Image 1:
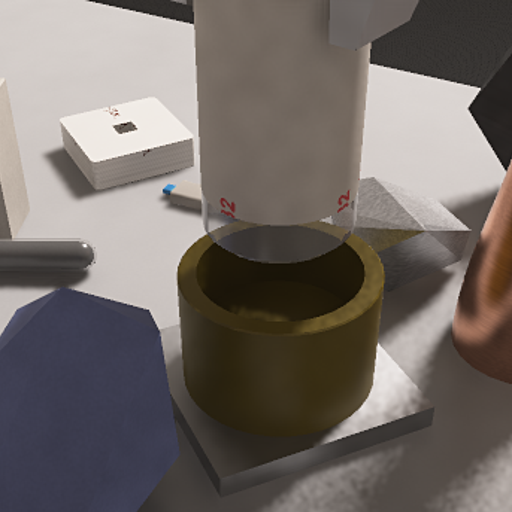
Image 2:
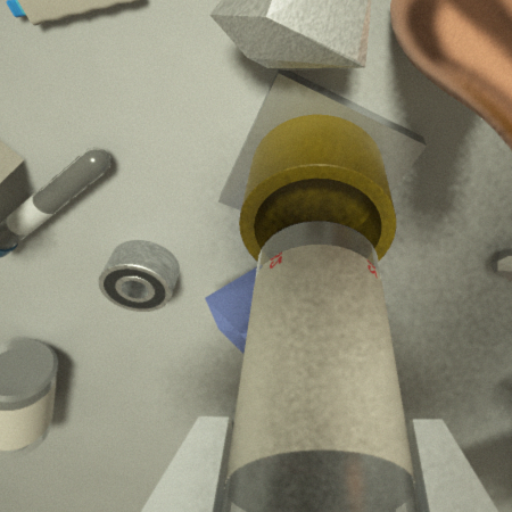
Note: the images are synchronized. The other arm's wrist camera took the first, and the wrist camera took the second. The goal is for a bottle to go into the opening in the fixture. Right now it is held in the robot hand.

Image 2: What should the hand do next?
It's lined up and straight, so slide it straight in.
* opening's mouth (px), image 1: (279, 269)
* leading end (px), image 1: (278, 225)
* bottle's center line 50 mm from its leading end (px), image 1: (283, 7)
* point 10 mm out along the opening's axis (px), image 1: (280, 234)
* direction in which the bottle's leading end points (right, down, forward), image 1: [0.04, 0.76, 0.65]
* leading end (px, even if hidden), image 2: (318, 262)
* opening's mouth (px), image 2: (317, 231)
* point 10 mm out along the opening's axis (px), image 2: (317, 253)
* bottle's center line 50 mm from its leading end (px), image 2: (319, 440)
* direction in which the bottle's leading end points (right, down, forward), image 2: [-0.01, -0.61, 0.79]
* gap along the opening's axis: 13.0 mm
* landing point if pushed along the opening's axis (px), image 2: (317, 233)
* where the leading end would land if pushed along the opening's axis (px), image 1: (277, 271)

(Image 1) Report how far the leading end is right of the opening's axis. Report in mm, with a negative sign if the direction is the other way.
-0.5
